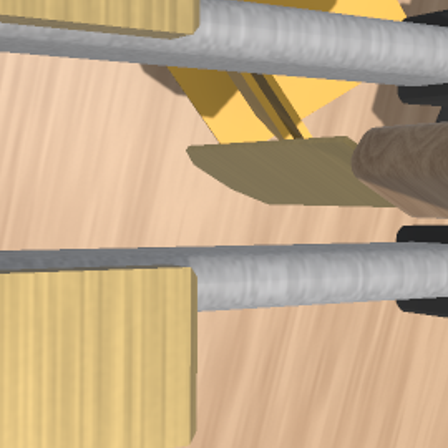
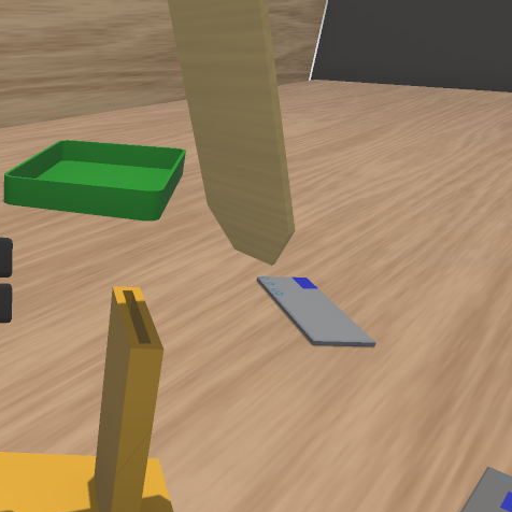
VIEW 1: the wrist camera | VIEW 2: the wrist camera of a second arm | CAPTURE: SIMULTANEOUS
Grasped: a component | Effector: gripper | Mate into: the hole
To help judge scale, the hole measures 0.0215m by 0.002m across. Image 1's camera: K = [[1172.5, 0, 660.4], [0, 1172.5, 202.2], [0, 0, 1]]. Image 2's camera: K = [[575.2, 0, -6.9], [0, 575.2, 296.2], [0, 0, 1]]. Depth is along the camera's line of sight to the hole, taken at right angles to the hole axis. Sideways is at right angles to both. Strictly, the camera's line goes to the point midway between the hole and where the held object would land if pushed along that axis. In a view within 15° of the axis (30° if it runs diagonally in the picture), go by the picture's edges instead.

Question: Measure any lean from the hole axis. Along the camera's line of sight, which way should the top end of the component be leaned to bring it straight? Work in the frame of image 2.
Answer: Away from the camera
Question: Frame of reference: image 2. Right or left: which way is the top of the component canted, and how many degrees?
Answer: Left, 18 degrees
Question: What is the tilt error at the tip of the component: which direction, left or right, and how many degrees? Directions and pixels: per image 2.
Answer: Right, 18°
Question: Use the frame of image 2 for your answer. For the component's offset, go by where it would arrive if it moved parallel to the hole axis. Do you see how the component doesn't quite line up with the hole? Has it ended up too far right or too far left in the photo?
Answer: It's ended up too far right.
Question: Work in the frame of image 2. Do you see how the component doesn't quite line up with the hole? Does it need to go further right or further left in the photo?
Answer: It needs to go further left.
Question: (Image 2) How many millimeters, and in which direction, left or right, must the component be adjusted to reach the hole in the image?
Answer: 18.6 mm, left
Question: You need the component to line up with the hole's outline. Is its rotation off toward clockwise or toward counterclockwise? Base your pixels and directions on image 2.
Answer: It's off toward counterclockwise.
